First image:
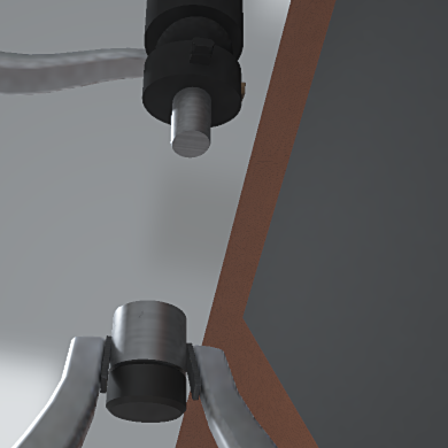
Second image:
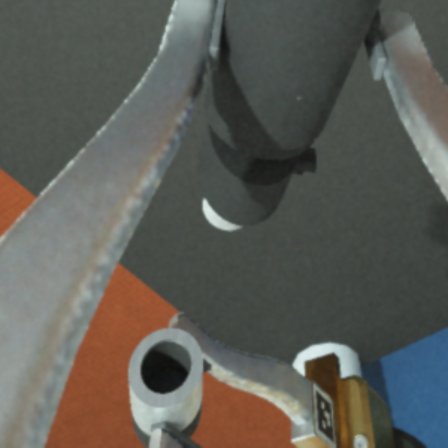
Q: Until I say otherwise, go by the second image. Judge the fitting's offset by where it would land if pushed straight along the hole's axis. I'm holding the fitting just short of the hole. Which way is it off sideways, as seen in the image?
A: Right.

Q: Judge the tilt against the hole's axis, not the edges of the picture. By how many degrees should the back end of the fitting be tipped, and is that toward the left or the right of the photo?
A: 11.1°, toward the left.

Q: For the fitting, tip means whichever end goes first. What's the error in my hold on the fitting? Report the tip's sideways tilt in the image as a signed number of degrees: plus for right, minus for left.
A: -11.1°

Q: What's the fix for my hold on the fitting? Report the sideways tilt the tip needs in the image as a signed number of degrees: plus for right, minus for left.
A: 11.1°

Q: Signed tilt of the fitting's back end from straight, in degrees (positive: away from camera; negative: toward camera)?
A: -1.9°

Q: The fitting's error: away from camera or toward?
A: Away from the camera.
